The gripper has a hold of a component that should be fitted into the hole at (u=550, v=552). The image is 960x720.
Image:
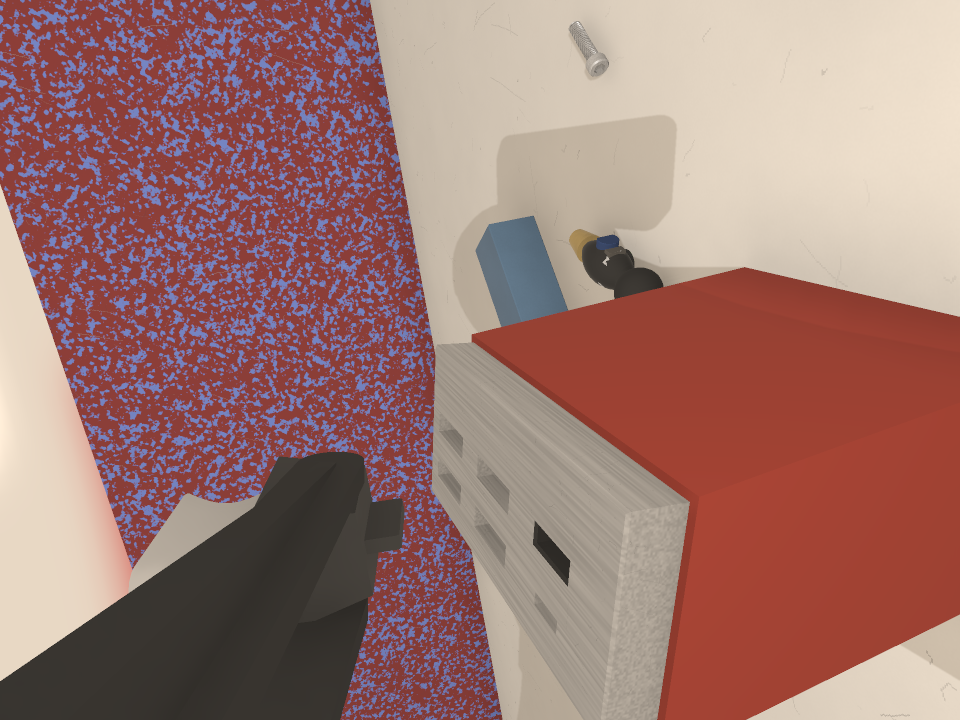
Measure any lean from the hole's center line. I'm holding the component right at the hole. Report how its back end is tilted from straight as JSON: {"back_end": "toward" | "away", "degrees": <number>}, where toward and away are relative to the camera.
{"back_end": "away", "degrees": 20}
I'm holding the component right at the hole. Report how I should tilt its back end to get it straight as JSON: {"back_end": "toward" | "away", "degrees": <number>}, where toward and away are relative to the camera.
{"back_end": "toward", "degrees": 20}
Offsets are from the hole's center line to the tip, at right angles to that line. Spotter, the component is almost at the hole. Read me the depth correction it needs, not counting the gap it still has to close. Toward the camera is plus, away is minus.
-9 mm
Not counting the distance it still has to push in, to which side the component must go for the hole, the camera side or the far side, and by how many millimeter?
To the far side, 9 mm.
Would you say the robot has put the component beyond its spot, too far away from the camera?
No
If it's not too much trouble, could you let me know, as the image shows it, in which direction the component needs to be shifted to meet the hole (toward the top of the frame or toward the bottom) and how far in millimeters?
Toward the bottom of the frame, 10 mm
